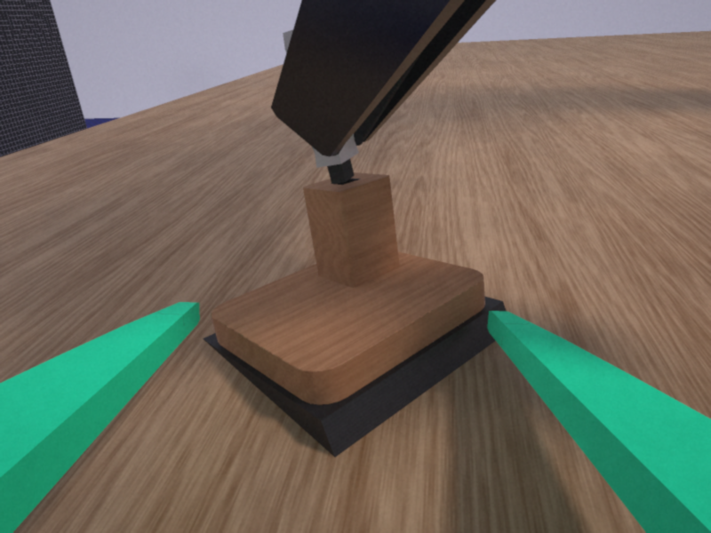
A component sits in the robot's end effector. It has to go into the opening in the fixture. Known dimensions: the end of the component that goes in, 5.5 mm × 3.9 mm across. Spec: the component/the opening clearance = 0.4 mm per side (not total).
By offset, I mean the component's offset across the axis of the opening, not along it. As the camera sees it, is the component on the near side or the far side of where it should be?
the near side
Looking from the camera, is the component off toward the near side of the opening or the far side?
Near side
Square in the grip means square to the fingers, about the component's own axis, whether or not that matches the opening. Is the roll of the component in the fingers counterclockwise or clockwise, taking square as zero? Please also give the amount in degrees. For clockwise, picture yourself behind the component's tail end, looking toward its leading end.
0°
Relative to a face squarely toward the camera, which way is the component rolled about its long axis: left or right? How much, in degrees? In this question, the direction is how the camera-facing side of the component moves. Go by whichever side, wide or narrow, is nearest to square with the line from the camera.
Left, 28°
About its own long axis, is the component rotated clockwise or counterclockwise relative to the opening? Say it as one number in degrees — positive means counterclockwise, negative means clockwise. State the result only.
25
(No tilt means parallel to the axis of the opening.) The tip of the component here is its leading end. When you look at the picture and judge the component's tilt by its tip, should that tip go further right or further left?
The tip should go further left.
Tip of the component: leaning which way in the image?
Right
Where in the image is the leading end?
[343, 179]
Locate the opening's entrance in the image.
[345, 181]
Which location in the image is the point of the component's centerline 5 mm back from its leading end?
[338, 160]
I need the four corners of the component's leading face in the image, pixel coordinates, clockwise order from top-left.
[331, 184], [341, 177], [354, 175], [345, 182]
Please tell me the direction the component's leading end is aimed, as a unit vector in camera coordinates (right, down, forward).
[0.23, 0.90, 0.36]
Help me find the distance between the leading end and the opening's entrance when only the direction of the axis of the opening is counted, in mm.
2 mm
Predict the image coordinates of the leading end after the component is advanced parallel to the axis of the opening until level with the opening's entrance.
[344, 188]
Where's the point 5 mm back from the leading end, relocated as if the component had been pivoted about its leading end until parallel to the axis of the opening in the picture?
[340, 159]
